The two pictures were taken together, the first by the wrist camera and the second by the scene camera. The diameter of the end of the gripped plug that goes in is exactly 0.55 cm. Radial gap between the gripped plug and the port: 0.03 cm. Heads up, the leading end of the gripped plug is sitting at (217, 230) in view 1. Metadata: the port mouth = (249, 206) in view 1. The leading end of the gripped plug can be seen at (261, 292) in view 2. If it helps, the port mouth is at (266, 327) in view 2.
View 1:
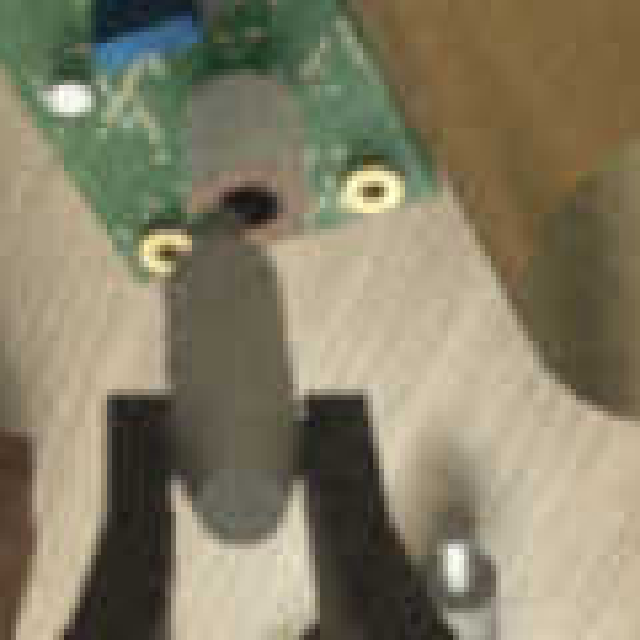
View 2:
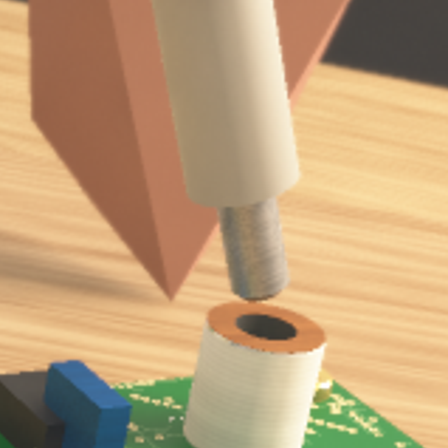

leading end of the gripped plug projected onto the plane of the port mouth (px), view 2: (251, 339)
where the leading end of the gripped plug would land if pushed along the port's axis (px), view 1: (215, 191)
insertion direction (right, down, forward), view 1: [0.00, -0.59, 0.80]
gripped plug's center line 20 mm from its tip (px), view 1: (227, 341)
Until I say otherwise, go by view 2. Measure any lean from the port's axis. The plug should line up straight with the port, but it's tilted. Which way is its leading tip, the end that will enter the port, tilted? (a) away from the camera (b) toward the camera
a
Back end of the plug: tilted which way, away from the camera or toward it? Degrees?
Toward the camera, 6°
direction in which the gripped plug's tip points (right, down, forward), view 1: [0.00, -0.28, 0.96]
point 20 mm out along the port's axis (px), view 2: (309, 127)
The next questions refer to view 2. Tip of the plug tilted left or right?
Right
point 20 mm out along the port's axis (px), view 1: (259, 378)
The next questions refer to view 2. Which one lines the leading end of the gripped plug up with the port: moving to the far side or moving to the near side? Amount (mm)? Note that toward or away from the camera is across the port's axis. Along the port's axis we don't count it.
far side, 3.6 mm
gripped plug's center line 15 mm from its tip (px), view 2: (236, 142)
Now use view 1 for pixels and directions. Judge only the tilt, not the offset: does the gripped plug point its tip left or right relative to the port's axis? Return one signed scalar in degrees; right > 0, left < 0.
-1
